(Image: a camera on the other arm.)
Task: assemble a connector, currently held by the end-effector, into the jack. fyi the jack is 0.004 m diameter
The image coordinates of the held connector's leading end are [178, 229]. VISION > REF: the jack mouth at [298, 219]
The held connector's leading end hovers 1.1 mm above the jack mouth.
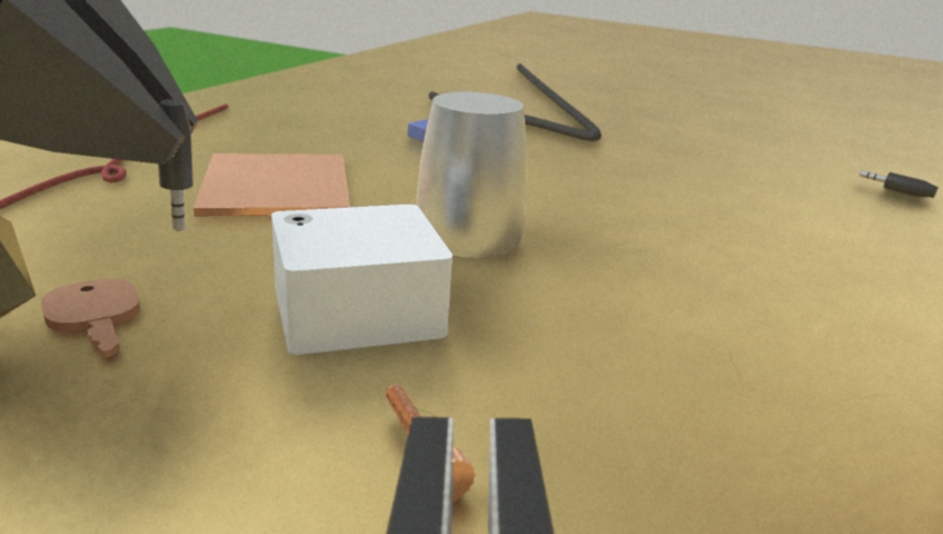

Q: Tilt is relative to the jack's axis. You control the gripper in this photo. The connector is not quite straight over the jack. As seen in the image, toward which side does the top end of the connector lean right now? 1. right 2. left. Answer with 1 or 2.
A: 1
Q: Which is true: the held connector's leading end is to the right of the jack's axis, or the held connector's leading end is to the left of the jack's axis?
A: left
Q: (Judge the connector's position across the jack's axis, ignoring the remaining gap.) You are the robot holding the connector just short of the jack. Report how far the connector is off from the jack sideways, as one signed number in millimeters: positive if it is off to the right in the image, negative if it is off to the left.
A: -34.7 mm
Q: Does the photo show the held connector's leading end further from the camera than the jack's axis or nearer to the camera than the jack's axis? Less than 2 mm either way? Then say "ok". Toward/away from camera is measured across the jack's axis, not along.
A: nearer
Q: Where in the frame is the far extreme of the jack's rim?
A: [297, 216]
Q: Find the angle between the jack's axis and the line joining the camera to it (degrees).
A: 68
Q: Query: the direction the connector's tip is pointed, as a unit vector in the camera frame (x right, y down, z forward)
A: [-0.13, 0.89, 0.44]
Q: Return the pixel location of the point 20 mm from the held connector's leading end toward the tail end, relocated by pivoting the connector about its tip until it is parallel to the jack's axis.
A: [171, 163]
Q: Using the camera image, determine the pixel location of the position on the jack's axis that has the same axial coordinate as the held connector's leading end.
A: [298, 215]
